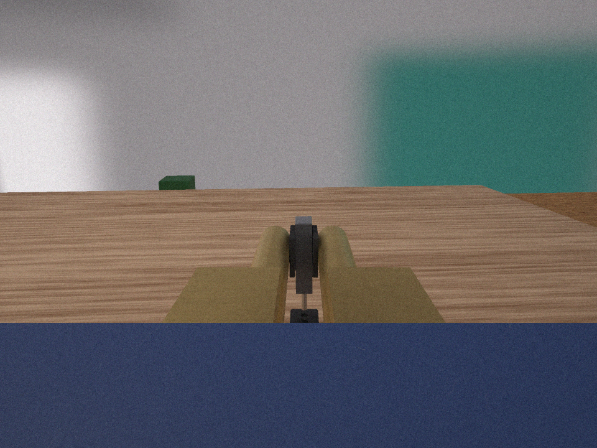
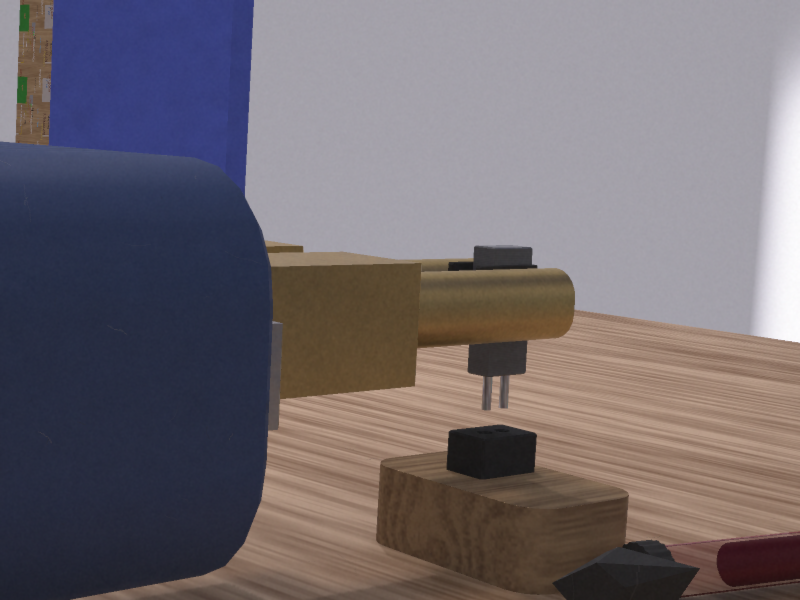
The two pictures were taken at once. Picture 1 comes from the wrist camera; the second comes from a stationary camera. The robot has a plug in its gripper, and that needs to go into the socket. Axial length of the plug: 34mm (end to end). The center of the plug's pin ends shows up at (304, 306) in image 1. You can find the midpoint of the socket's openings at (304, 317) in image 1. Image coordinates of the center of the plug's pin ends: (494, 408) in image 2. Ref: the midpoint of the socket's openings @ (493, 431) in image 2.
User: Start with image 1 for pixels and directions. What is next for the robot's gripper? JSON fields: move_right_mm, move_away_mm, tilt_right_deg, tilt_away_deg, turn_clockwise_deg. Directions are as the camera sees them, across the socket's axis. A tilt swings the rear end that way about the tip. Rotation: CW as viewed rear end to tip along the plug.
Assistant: {"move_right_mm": 0.0, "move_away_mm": 0.0, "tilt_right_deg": 1, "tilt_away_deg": 0, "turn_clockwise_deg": 0}
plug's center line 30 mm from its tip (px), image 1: (303, 230)
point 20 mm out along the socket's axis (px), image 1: (304, 269)
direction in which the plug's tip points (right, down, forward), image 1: [0.01, 0.97, 0.26]
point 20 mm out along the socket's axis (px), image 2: (499, 337)
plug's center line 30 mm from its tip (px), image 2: (502, 266)
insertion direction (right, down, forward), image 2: [-0.06, 0.99, 0.10]
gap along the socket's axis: 4.9 mm
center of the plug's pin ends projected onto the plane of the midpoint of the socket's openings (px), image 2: (493, 431)
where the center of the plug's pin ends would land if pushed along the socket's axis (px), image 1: (304, 317)
